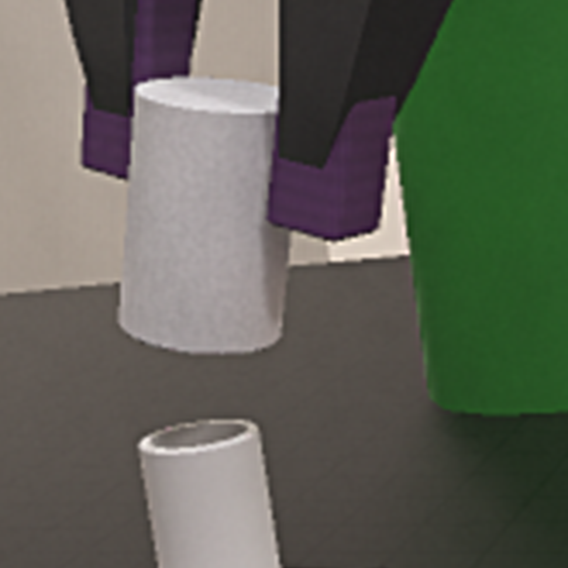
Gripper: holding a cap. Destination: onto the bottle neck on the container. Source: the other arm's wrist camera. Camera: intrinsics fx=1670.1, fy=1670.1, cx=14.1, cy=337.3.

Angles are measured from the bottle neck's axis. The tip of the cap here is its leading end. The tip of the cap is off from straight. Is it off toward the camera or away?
away

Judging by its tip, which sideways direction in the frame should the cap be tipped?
Right

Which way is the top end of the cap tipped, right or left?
It's tipped right.

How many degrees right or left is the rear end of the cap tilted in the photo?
13.3° right.

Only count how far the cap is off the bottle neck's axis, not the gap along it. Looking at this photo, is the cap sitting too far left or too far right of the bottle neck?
It's sitting too far right.

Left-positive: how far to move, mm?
2.0 mm

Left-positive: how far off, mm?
-2.0 mm
